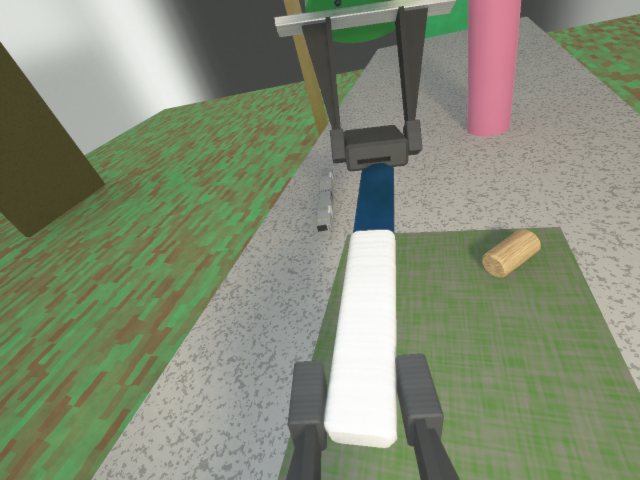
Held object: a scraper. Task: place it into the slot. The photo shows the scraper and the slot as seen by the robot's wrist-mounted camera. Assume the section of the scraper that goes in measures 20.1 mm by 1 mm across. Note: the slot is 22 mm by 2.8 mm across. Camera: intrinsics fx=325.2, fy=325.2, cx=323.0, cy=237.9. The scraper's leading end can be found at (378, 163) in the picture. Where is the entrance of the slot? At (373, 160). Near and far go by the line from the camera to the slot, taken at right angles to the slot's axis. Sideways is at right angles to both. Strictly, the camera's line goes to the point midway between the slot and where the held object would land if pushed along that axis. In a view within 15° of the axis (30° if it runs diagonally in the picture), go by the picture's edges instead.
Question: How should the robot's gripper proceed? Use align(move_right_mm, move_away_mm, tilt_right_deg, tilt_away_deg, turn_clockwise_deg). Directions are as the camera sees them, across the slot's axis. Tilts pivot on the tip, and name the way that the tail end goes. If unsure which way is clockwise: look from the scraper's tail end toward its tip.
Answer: align(-1.7, 0.7, 12, -7, 4)

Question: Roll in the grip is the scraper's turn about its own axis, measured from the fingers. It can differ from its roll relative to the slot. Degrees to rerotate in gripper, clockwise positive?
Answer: +5°

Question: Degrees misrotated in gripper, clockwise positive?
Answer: -5°

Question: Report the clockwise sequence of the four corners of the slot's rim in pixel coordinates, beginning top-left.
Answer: (357, 160), (390, 156), (390, 161), (357, 164)

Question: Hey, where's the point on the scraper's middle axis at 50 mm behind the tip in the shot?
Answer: (374, 209)

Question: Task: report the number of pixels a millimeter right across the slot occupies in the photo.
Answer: 1.5

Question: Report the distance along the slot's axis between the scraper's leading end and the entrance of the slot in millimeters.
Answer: 10.9 mm

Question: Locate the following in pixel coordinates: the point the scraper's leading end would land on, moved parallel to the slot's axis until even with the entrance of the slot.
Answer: (376, 158)
